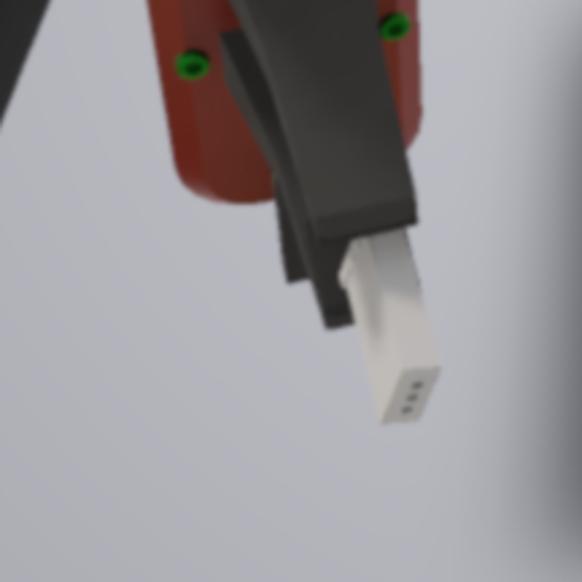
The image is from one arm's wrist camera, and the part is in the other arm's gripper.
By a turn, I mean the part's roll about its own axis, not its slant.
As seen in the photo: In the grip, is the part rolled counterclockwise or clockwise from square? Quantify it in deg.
18 degrees clockwise
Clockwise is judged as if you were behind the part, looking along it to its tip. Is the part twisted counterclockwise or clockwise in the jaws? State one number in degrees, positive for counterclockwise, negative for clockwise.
18
